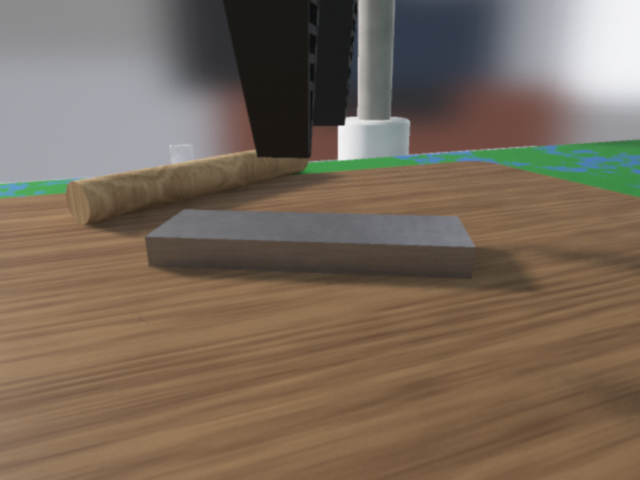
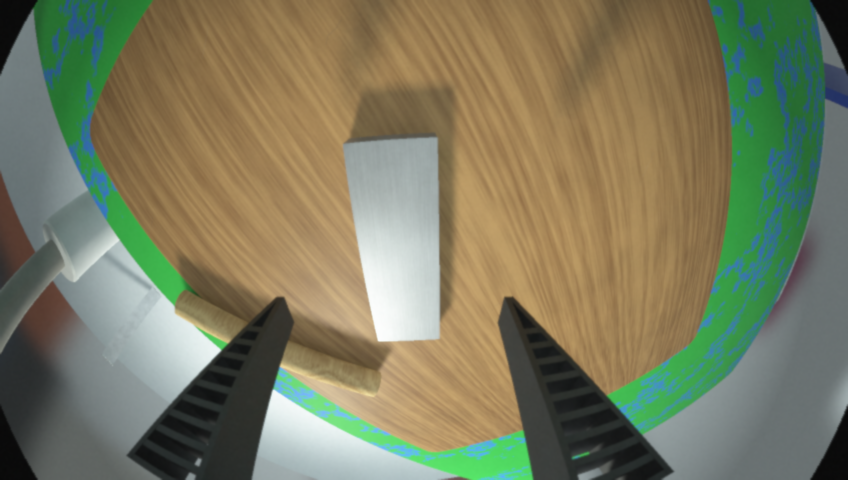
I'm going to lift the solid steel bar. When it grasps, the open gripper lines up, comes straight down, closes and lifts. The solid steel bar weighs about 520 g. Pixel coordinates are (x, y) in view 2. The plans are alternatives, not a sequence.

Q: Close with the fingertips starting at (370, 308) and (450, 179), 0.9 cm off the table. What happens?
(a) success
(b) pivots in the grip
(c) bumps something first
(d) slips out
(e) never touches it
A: c

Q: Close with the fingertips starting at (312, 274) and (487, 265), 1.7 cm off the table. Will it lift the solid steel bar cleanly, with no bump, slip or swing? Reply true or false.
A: false

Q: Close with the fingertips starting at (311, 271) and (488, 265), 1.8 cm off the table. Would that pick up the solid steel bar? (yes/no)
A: no

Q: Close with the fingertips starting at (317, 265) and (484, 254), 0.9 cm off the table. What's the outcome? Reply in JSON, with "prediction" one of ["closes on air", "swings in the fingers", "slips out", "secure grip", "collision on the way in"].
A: {"prediction": "secure grip"}

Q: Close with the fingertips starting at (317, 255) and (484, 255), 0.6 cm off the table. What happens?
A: It's held firmly, and lifts cleanly.

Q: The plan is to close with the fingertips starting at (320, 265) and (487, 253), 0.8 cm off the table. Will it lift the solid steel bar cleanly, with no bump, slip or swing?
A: Yes.

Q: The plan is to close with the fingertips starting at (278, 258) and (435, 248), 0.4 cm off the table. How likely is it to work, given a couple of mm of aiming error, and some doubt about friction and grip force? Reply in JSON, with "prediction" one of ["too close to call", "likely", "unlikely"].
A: {"prediction": "too close to call"}

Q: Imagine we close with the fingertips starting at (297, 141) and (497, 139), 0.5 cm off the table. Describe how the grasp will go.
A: It swings in the fingers, since they grip too far from its center of mass.
